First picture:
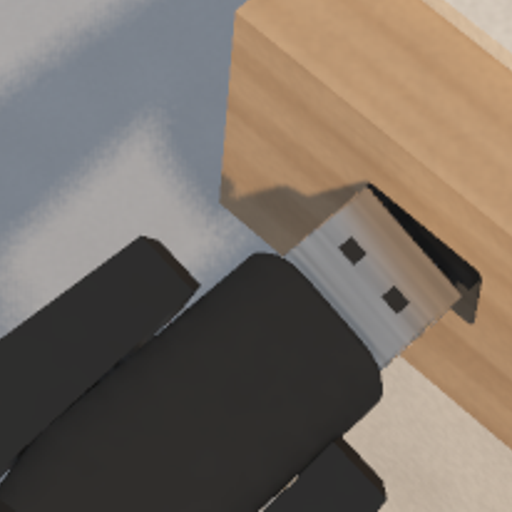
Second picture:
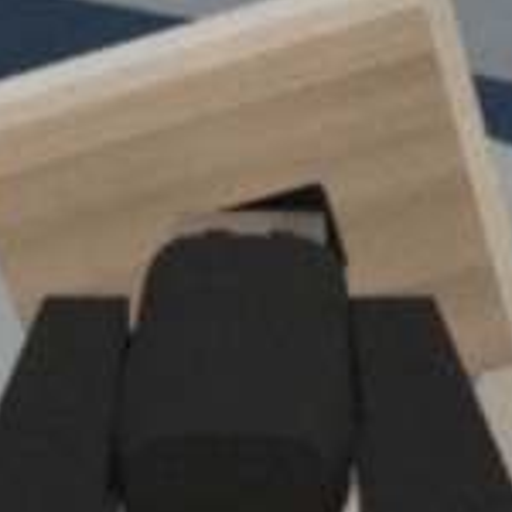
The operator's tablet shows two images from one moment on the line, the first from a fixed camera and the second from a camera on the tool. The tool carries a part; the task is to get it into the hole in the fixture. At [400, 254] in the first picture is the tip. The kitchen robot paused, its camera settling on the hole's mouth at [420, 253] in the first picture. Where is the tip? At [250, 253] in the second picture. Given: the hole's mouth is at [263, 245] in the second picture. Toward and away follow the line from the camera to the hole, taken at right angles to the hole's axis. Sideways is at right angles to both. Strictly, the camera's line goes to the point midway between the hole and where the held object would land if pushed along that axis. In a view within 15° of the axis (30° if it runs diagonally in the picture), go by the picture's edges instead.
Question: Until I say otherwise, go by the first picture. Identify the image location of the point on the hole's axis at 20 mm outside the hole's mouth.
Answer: [240, 419]

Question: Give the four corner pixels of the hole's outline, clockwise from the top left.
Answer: [367, 179], [483, 275], [473, 328], [359, 233]

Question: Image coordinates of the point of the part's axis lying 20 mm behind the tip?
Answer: [219, 412]

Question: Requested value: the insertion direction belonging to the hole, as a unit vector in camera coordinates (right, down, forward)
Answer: [0.68, -0.52, 0.51]

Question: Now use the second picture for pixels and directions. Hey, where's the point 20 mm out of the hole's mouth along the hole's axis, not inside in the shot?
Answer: [262, 366]

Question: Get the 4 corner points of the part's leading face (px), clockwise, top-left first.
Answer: [178, 209], [323, 211], [321, 296], [179, 293]

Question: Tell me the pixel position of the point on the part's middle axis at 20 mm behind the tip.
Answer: [241, 365]

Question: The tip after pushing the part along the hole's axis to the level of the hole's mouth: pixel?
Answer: [251, 246]

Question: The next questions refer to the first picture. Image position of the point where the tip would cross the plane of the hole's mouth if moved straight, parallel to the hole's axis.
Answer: [411, 245]

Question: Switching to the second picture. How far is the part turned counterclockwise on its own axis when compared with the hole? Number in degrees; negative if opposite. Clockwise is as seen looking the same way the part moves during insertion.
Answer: -17

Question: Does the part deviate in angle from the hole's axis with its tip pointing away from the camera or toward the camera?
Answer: away

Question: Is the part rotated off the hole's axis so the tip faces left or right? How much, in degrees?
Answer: 1° right

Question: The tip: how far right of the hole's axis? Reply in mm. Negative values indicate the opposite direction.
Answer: -1.0

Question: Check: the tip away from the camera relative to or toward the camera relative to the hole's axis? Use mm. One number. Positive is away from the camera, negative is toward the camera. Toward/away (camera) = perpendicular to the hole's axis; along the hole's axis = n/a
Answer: 0.1
